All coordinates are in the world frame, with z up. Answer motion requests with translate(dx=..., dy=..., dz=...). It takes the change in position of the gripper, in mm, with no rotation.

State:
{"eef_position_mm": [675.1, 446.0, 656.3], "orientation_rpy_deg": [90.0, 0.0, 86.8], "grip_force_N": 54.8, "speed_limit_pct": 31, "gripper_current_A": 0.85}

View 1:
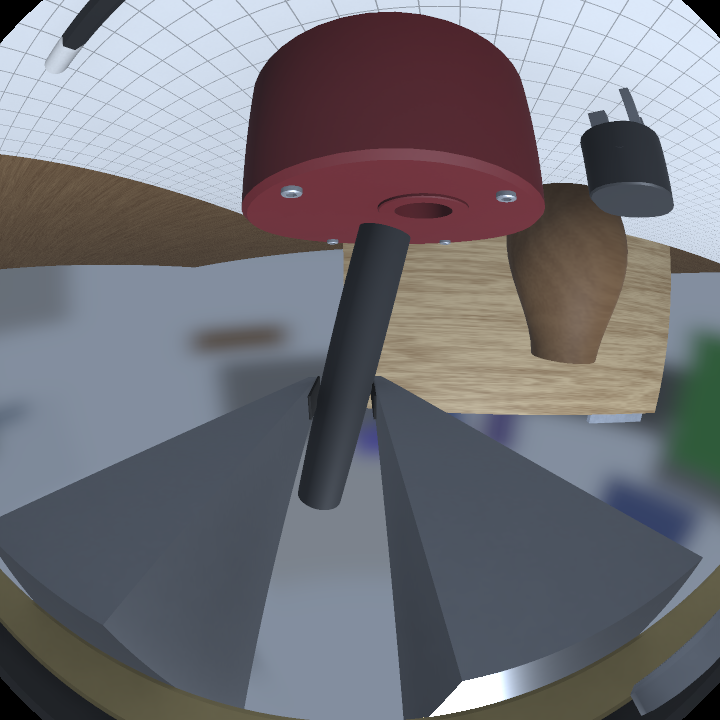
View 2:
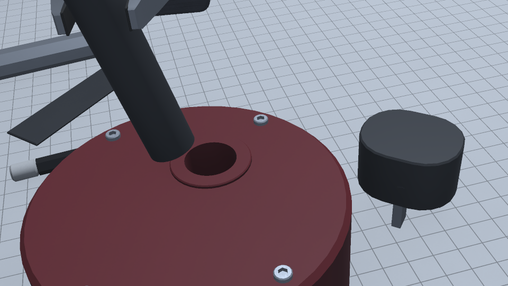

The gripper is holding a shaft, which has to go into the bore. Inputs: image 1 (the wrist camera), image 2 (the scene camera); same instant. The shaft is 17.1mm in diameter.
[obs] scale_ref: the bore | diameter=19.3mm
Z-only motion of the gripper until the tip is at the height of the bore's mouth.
translate(dx=0.0, dy=0.0, dz=-7.5)
